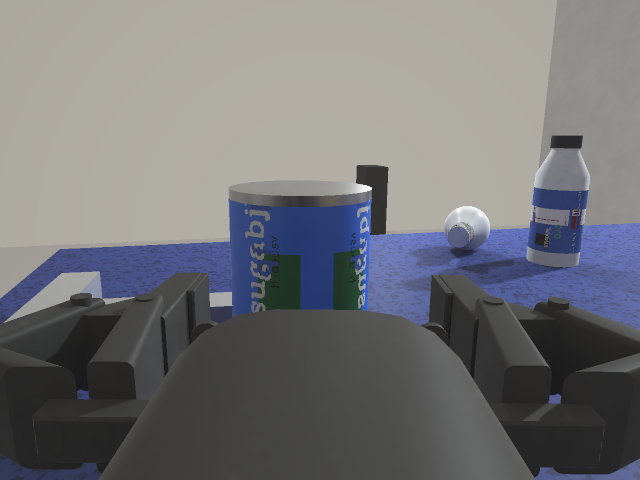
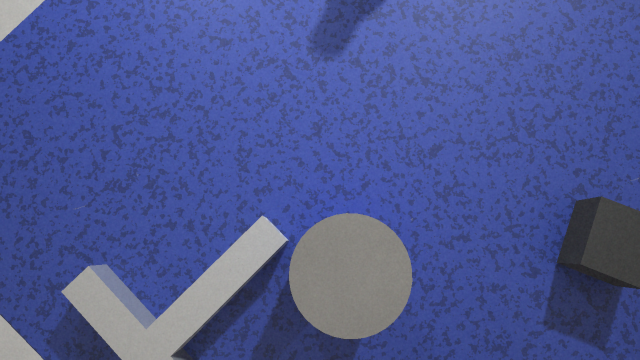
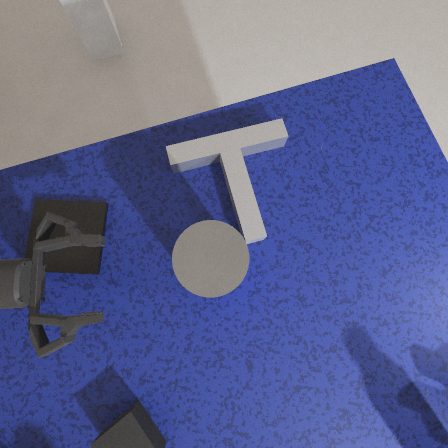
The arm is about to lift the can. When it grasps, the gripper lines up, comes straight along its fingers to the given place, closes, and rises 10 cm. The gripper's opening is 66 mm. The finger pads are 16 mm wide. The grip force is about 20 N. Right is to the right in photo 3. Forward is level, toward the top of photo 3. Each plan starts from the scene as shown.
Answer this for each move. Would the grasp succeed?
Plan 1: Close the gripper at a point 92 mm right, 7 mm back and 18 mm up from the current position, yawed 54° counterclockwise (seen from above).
No
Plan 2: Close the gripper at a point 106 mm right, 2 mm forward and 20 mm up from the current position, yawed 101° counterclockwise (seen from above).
No
